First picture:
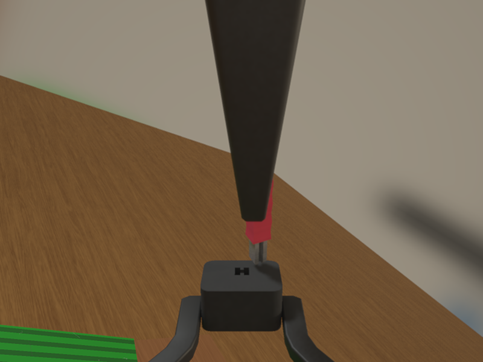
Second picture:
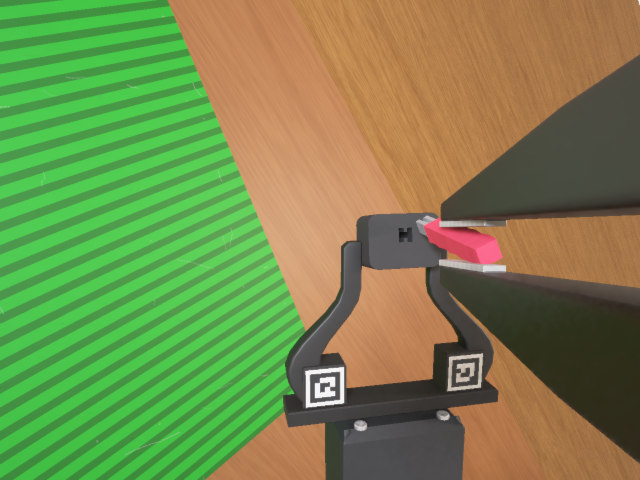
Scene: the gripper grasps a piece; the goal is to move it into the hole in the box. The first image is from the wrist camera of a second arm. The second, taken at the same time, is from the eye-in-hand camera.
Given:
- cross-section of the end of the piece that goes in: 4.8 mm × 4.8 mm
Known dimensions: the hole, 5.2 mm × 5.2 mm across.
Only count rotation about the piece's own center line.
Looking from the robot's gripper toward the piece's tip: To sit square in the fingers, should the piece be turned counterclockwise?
no
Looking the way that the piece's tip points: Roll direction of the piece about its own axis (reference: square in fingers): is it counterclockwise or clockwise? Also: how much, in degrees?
counterclockwise, 28°
